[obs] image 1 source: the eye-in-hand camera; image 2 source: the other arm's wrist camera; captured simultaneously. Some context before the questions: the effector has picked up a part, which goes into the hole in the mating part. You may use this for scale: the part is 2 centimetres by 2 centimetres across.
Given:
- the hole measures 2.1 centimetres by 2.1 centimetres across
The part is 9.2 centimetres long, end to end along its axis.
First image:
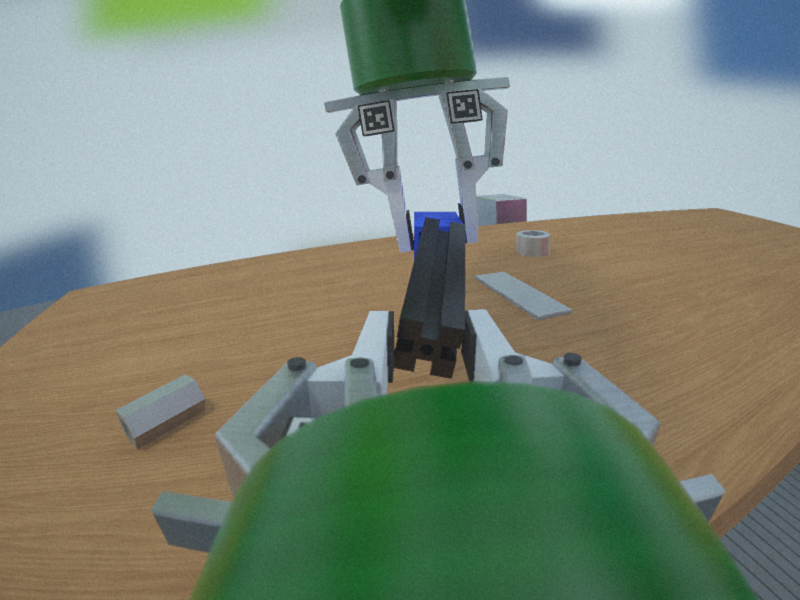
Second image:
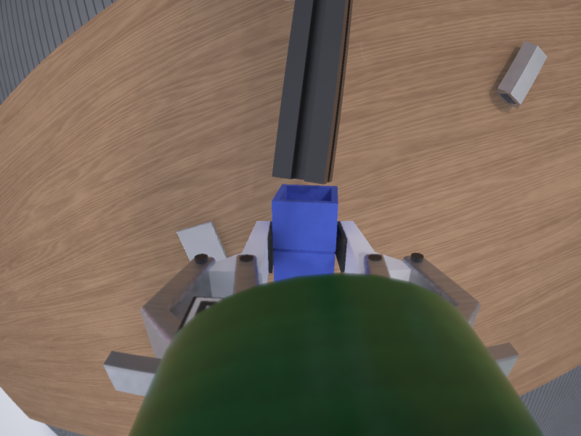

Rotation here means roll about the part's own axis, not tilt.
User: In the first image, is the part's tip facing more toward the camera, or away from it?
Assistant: Away

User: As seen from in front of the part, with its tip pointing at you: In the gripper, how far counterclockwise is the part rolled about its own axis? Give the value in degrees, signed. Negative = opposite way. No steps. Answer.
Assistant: 9
